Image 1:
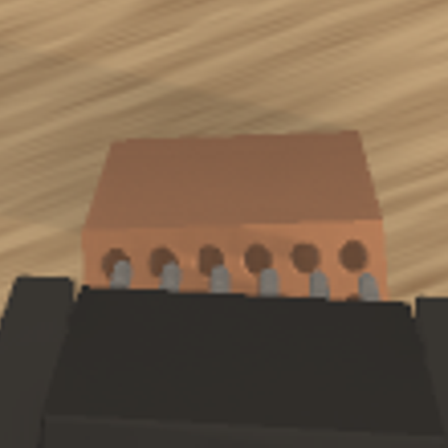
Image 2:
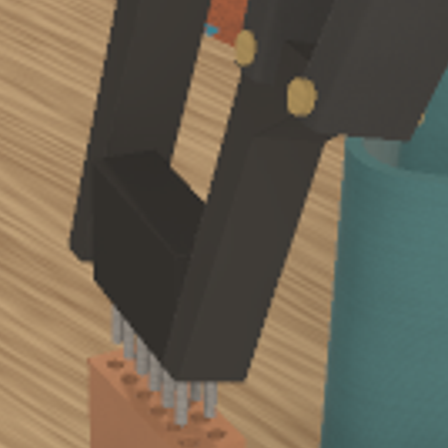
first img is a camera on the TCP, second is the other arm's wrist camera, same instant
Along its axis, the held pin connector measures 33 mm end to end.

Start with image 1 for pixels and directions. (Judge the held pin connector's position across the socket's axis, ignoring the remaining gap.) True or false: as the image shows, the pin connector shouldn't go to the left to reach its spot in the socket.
False
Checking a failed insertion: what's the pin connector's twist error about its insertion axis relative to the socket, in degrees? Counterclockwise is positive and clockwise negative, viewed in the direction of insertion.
-4°
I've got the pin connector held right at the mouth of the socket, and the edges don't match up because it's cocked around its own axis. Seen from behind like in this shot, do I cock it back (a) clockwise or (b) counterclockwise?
b
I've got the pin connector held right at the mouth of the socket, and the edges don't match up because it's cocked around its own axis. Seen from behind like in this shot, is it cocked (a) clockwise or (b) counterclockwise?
a
